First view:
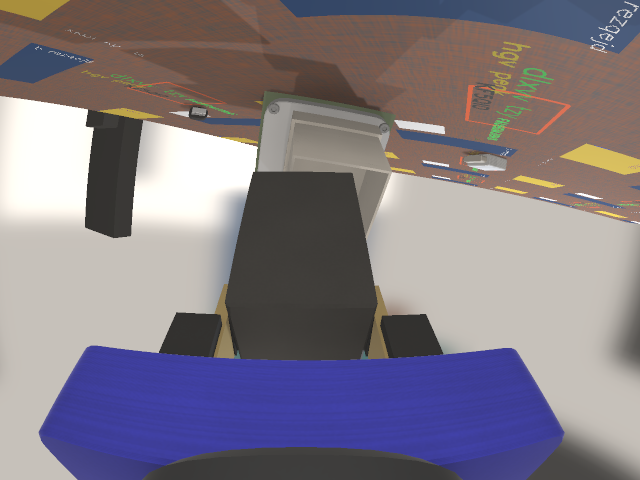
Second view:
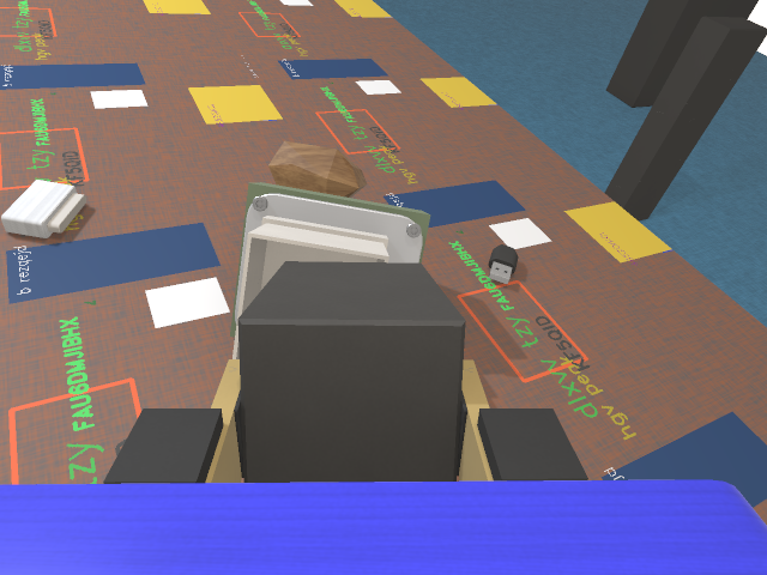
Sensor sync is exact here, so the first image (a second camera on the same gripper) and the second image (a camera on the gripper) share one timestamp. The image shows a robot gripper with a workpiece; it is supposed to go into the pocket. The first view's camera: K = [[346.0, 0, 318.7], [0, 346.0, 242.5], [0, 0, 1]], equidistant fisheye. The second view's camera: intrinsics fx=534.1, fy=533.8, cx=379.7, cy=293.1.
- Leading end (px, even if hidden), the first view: (302, 210)
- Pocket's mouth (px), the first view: (332, 204)
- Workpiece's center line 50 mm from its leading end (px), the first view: (301, 285)
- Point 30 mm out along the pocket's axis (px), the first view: (336, 241)
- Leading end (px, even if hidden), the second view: (352, 326)
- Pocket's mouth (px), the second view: (309, 312)
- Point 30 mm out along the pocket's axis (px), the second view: (301, 336)
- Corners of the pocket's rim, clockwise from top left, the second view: (251, 237), (384, 259), (362, 383), (235, 364)
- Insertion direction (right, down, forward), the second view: [-0.05, -0.21, 0.98]
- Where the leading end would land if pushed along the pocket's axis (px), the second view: (352, 319)
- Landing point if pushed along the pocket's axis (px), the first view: (302, 199)
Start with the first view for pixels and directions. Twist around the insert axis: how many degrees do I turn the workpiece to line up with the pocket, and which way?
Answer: 9°, clockwise
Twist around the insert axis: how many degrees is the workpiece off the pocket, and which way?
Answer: 9°, counterclockwise
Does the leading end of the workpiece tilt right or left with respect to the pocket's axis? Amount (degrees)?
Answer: 0°
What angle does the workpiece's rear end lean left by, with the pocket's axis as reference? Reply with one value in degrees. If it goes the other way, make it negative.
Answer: 0
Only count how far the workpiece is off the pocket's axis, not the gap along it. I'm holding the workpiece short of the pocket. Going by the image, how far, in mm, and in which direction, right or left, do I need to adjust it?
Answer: 16.0 mm, right
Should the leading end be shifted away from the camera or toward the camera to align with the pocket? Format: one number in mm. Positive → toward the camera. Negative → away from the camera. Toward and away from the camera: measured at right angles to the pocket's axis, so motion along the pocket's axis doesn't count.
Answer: -3.8
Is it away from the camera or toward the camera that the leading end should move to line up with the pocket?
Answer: Away
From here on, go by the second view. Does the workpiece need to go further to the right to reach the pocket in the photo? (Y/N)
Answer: N
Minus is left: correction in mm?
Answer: -16.1 mm
